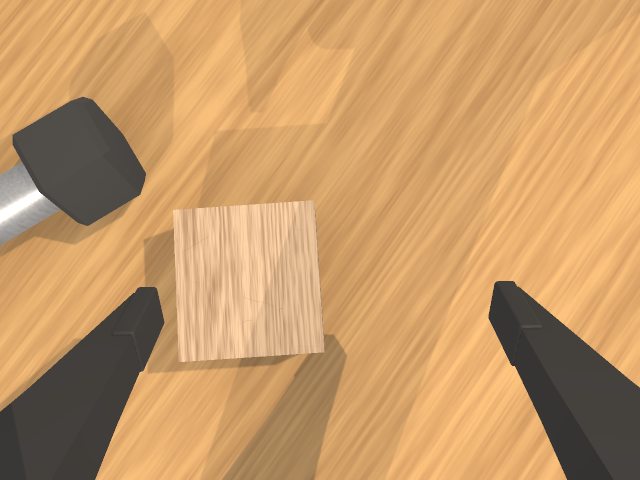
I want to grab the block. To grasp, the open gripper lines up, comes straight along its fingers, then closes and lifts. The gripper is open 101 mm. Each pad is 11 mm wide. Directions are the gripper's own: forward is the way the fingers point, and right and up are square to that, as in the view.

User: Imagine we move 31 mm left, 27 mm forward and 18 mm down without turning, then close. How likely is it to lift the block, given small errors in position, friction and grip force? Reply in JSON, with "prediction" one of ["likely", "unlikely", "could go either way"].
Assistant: {"prediction": "unlikely"}

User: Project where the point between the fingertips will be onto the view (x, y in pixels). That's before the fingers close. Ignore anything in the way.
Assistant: (241, 300)

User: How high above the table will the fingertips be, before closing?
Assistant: 41 mm

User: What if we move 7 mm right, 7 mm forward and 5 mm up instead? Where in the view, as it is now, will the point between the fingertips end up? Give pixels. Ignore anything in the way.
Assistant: (347, 275)

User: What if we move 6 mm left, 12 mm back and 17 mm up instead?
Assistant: (304, 278)
